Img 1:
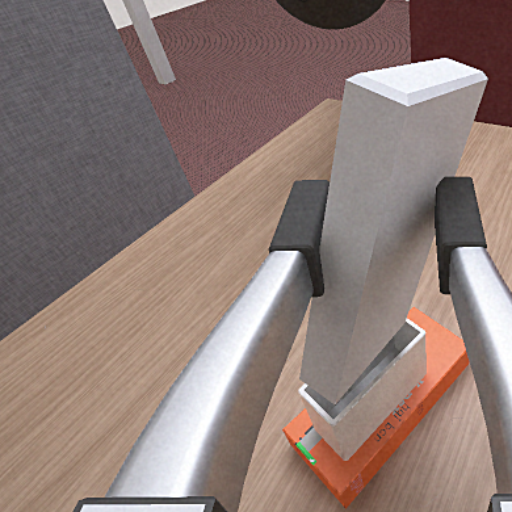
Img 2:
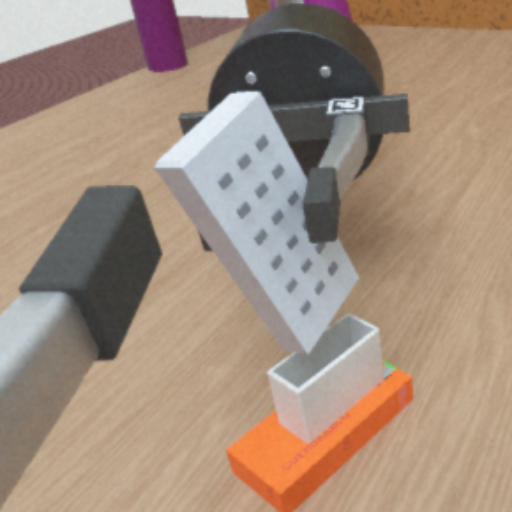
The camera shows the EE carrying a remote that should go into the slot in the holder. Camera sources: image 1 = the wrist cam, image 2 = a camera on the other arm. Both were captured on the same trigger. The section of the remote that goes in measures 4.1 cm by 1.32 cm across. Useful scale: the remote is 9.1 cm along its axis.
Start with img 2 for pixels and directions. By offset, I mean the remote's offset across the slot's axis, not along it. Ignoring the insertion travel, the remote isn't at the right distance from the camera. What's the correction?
Bring it closer to the camera.
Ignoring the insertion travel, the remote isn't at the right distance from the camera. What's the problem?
It's too far from the camera.
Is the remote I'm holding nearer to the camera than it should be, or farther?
It's farther than it should be.
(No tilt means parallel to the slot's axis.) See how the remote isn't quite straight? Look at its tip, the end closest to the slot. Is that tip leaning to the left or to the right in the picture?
Right
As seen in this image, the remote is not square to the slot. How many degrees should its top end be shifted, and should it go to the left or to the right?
17 degrees, to the right
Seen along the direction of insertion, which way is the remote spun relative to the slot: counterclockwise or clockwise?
It's spun counterclockwise.
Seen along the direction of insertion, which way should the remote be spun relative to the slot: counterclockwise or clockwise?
It should be spun clockwise.
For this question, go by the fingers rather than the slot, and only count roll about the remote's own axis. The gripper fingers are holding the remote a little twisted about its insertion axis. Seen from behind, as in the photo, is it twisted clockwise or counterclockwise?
Clockwise
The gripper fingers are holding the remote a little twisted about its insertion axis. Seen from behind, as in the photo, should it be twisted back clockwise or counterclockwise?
Counterclockwise
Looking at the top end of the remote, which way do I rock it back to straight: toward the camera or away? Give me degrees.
Away from the camera, 4°
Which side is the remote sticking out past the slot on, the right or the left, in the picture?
right
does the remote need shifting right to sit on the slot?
no
